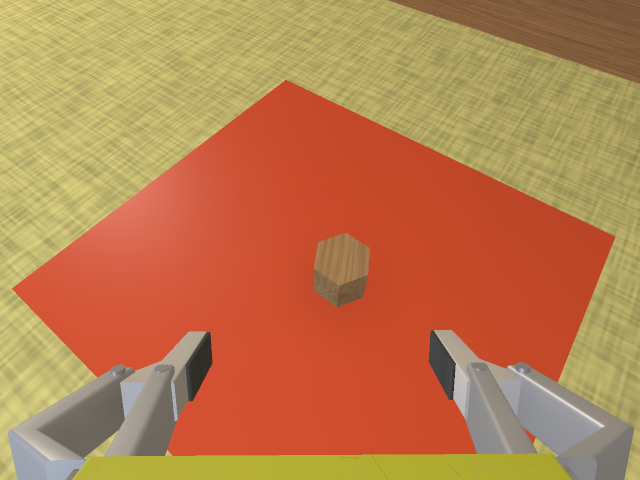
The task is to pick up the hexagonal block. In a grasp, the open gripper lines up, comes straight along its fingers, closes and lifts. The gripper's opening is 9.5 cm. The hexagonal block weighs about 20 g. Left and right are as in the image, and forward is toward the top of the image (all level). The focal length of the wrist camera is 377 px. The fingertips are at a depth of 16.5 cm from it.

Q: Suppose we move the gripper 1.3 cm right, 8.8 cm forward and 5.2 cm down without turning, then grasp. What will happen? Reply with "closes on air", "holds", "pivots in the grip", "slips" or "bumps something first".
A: holds

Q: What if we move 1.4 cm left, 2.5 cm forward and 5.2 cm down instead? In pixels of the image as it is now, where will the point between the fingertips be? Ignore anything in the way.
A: (297, 331)

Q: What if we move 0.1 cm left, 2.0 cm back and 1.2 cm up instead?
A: (317, 390)

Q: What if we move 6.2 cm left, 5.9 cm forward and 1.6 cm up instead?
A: (193, 215)
